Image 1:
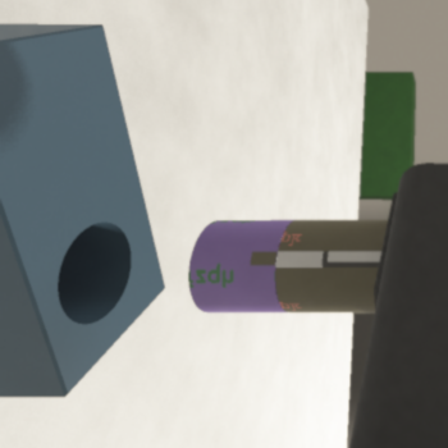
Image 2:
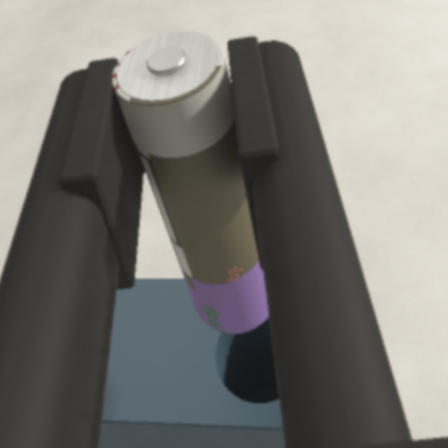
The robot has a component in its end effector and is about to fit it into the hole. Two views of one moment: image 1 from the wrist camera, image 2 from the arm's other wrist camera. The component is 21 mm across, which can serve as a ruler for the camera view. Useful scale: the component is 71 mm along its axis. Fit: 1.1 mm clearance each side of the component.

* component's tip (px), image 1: (213, 265)
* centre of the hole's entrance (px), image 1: (98, 271)
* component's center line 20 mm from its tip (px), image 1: (297, 265)
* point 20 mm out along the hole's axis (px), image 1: (183, 272)
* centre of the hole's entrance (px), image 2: (258, 353)
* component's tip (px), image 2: (235, 289)
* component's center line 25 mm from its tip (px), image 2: (215, 222)
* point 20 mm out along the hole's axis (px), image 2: (247, 307)
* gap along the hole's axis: 28 mm
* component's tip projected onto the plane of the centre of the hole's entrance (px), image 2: (251, 354)
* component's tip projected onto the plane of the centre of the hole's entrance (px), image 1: (95, 265)
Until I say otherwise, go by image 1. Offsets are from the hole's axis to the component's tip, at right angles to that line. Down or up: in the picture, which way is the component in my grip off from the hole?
up
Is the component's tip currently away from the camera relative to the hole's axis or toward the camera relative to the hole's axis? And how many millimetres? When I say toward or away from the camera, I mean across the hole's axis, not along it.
toward, 1 mm
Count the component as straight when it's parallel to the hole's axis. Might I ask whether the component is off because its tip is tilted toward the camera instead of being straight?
No
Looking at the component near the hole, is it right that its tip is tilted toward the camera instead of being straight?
No
